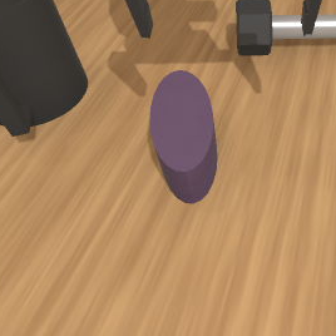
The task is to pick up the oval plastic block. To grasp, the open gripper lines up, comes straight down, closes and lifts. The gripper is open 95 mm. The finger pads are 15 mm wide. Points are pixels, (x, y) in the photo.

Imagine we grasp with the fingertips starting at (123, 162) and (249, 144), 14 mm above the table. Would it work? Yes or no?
Yes
